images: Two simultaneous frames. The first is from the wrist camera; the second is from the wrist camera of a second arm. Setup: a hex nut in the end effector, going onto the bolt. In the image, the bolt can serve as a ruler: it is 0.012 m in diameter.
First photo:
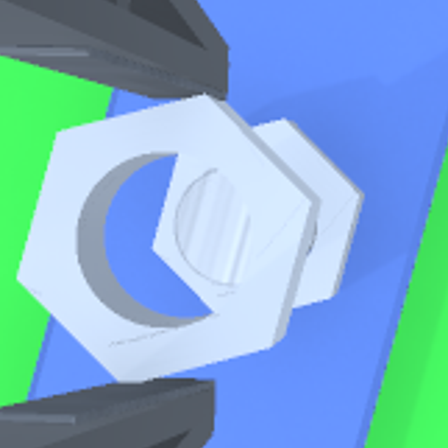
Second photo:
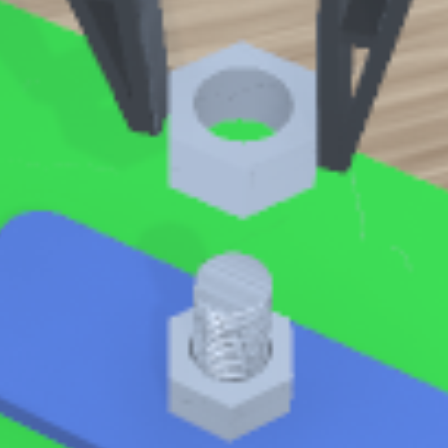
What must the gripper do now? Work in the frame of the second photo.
It's lined up and straight, so slide it straight on.
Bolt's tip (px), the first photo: (234, 226)
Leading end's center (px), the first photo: (186, 235)
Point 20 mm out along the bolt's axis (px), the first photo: (203, 232)
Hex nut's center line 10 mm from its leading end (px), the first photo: (164, 239)
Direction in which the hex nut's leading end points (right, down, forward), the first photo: [-0.05, 0.00, 1.00]
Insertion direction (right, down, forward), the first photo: [-0.05, 0.00, 1.00]
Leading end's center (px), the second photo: (240, 155)
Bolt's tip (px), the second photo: (233, 282)
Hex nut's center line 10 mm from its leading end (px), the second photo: (243, 104)
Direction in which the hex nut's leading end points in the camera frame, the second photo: [0.01, 0.55, 0.84]
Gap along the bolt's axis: 28.6 mm
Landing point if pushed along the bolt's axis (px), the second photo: (233, 282)
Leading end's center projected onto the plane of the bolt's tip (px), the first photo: (233, 226)
